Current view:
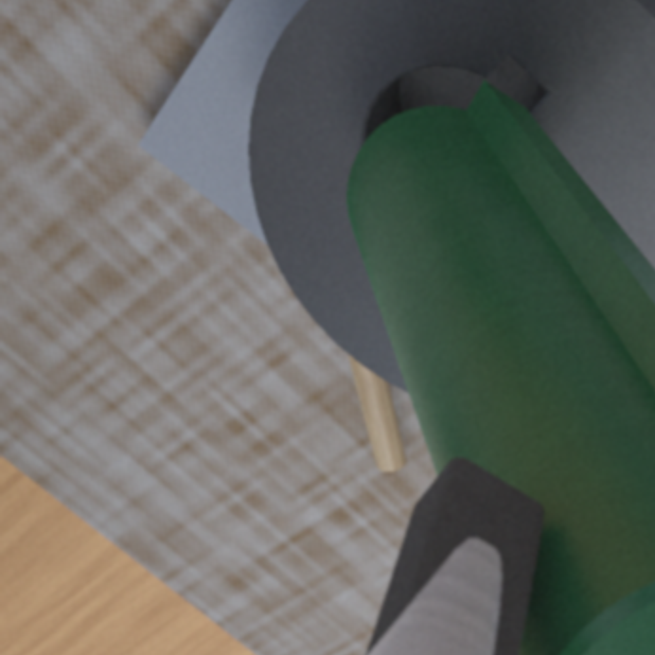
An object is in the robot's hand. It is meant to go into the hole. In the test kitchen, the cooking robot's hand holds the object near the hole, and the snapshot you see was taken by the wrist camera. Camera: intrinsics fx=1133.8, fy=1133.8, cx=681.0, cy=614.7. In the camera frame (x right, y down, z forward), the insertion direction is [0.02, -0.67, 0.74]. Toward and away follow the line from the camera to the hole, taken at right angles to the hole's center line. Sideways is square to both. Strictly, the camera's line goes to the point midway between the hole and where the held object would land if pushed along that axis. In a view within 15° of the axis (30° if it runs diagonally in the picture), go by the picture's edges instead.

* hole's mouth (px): (453, 162)
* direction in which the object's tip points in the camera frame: [-0.33, -0.61, 0.72]

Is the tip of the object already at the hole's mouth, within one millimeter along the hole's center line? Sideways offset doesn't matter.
no
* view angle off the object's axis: 21°
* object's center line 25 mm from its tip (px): (469, 256)
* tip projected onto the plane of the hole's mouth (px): (454, 168)

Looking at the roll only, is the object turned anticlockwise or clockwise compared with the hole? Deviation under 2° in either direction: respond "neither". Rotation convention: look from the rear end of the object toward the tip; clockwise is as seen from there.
anticlockwise

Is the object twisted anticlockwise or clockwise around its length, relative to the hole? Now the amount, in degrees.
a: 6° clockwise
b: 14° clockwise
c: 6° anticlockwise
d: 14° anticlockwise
c
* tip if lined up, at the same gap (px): (439, 193)

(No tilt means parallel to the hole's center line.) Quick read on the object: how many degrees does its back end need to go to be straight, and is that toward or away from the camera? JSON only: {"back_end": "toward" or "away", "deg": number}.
{"back_end": "away", "deg": 12}

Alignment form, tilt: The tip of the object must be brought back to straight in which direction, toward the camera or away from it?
The tip must be brought back 12° toward the camera.

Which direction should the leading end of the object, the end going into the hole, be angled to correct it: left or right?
right

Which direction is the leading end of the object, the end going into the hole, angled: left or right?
left

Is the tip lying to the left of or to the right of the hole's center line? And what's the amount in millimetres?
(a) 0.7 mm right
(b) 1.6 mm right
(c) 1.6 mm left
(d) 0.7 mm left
a
